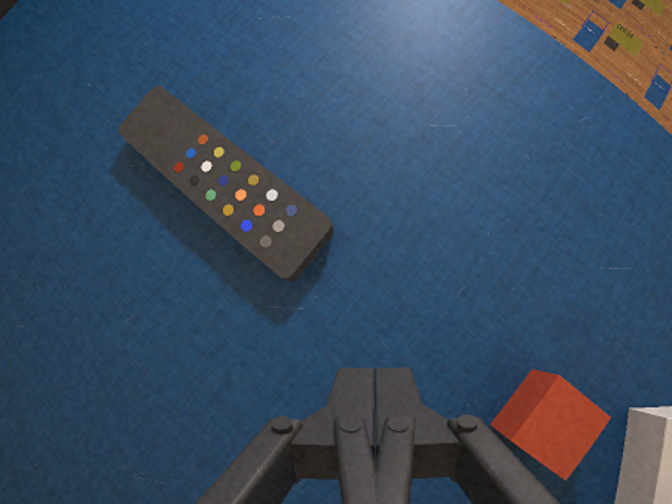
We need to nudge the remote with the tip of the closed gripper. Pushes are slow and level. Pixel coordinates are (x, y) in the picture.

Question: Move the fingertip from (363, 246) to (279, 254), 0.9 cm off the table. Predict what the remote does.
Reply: It slides, and turns clockwise by about 15° (seen from above).
